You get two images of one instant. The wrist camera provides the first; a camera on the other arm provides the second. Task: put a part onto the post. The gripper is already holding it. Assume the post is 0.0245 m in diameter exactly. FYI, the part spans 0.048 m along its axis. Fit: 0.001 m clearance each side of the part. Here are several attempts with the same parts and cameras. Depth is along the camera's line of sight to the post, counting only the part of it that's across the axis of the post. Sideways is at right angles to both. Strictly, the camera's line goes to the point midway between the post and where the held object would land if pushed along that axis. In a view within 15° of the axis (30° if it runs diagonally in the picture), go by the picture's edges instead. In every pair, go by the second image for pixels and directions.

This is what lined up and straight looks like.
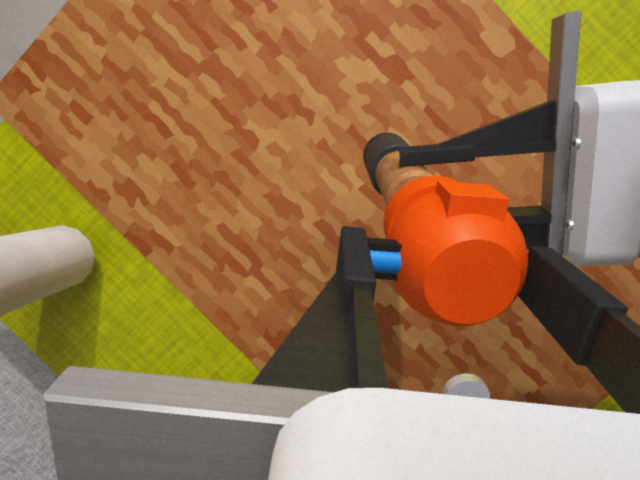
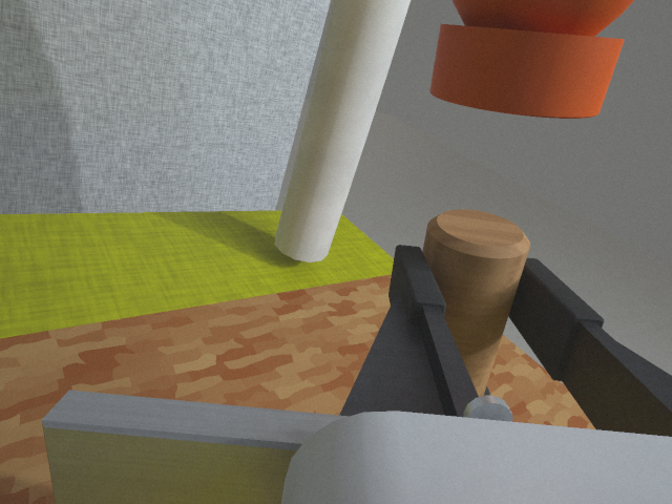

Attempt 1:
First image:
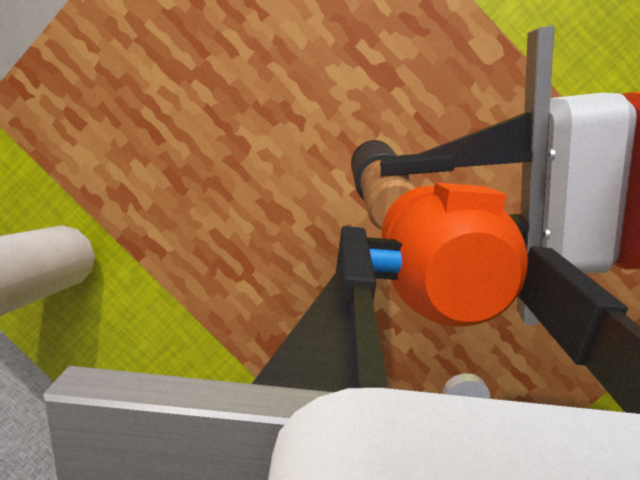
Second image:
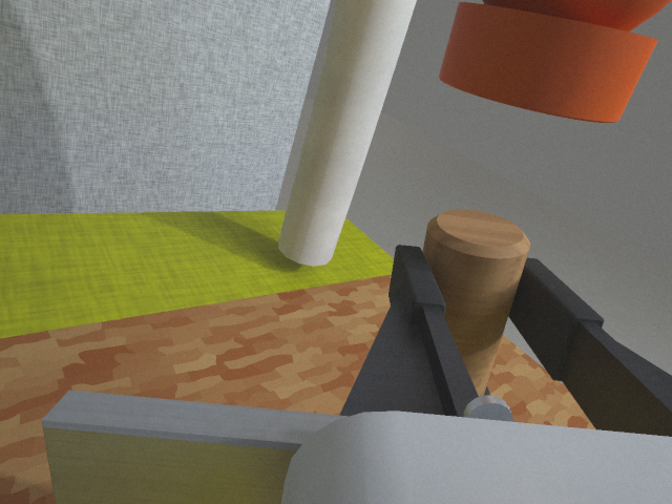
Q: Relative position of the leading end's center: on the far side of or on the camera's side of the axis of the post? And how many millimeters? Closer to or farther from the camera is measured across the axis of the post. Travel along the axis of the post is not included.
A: 7.1 mm to the camera's side
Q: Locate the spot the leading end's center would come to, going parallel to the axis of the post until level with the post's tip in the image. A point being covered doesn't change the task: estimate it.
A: (486, 240)
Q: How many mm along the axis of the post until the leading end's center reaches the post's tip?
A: 31.4 mm
